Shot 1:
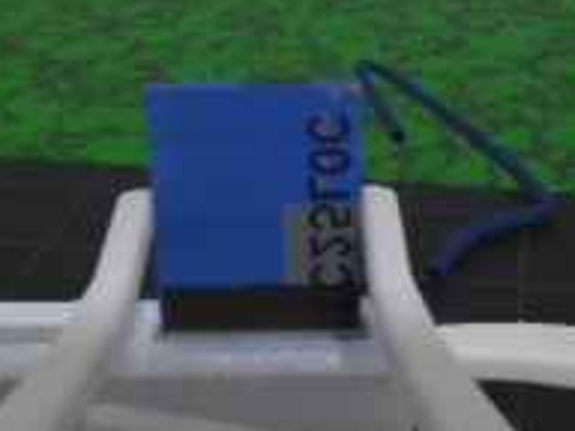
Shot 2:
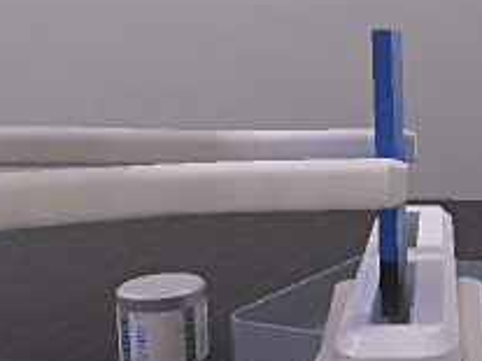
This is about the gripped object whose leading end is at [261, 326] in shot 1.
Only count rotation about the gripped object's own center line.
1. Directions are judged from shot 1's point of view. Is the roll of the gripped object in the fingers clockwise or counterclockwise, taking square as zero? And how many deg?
0°
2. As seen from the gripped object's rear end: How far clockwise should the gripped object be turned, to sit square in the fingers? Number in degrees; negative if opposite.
0
